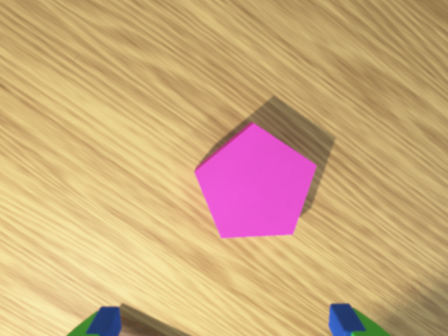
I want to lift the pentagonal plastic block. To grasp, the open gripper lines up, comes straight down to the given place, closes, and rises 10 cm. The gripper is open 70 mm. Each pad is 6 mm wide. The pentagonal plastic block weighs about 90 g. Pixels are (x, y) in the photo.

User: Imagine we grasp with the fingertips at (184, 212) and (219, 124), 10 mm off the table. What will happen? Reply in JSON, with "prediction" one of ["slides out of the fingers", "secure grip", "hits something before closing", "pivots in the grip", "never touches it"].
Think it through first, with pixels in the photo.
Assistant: Way in: clear.
The fingers overlap it by 11 mm from their tips.
They meet a corner or a slope.
That's too steep for friction to hold.
Answer: {"prediction": "slides out of the fingers"}
